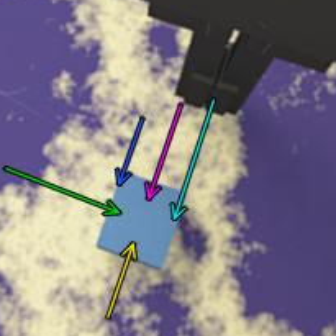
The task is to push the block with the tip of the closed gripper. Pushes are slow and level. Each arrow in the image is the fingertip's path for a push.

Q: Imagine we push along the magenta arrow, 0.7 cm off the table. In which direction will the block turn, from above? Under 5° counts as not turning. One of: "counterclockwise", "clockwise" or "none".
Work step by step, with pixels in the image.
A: The push goes from [180, 104] to [148, 198].
In the image, it goes mostly down.
The center of mass is at [140, 221].
The push's line passes through the center of mass.
Pushing down, through the center of mass, slides it with almost no turn.
Answer: none
